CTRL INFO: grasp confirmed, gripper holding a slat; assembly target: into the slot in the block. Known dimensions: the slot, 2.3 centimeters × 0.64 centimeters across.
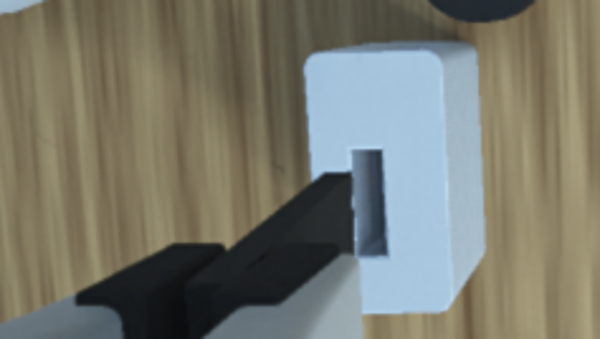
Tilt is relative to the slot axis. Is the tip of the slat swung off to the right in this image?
No.
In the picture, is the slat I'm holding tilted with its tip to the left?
Yes
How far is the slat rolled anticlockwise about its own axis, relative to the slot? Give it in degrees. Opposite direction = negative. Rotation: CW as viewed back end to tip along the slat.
-1.0
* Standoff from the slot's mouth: 39.3 mm
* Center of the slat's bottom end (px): [341, 232]
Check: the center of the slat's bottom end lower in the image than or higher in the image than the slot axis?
Higher
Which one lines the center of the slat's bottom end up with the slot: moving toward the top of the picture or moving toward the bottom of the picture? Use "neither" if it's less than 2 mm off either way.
Down
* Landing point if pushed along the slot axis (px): [398, 189]
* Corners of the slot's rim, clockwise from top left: [350, 149], [380, 149], [386, 256], [356, 257]
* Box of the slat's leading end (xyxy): [324, 171, 357, 292]
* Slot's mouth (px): [368, 203]
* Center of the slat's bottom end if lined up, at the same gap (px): [305, 249]
